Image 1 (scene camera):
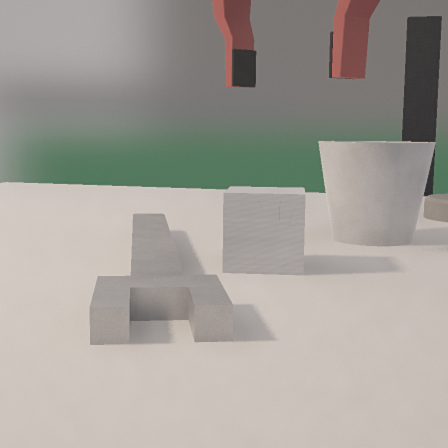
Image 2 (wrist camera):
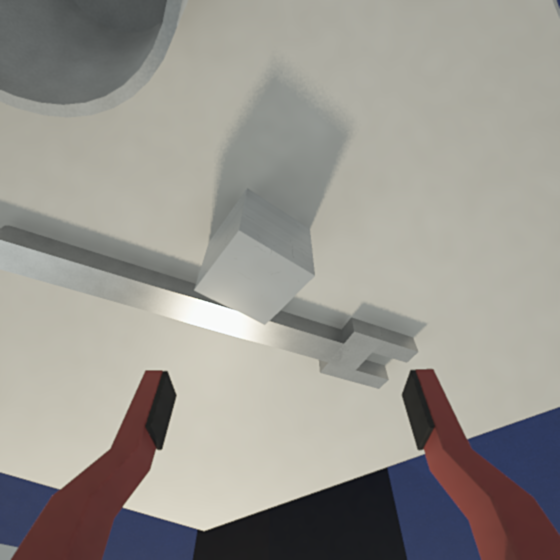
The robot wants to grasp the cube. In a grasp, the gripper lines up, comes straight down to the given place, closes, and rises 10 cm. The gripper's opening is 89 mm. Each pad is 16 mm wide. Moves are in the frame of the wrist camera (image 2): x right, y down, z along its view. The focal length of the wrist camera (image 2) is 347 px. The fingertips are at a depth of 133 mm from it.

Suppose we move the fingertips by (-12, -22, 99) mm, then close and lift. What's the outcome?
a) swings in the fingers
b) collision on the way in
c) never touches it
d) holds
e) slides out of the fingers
c
